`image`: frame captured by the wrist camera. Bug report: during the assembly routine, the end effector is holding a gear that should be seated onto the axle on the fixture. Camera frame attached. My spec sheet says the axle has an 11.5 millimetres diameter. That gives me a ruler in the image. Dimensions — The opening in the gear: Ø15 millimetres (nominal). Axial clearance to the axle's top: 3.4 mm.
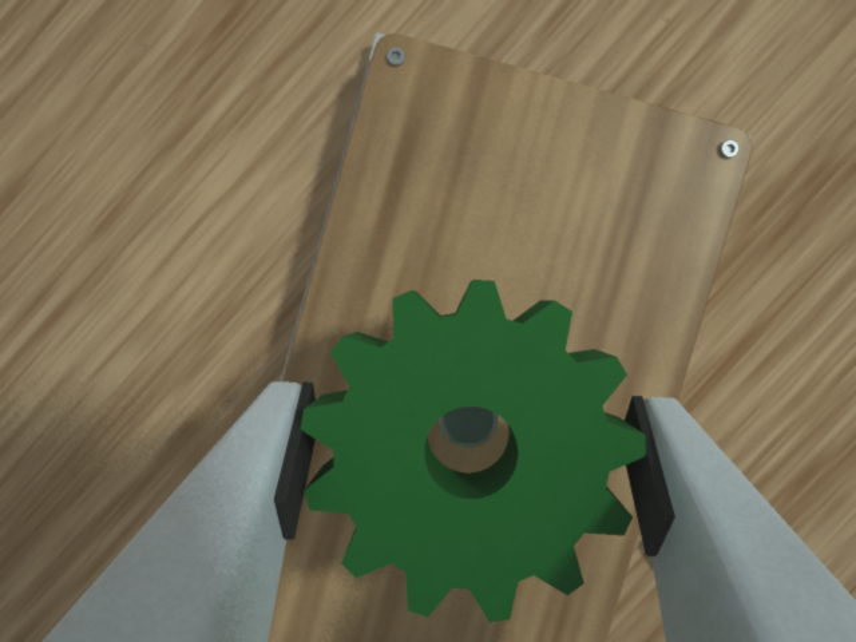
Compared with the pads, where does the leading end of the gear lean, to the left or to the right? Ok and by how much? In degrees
0°
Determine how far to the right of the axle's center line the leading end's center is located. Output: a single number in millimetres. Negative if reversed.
-0.3
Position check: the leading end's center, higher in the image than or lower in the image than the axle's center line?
Lower
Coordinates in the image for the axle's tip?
(468, 419)
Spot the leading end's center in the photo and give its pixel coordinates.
(468, 432)
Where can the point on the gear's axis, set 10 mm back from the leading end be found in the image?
(469, 444)
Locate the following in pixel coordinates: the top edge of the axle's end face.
(468, 394)
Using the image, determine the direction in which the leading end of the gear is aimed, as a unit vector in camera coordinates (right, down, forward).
[0.03, -0.03, 1.00]
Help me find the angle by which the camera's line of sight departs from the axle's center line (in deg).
10°
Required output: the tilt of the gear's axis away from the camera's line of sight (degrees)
12°
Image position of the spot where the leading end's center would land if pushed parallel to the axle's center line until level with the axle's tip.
(467, 428)
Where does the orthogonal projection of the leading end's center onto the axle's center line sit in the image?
(469, 422)
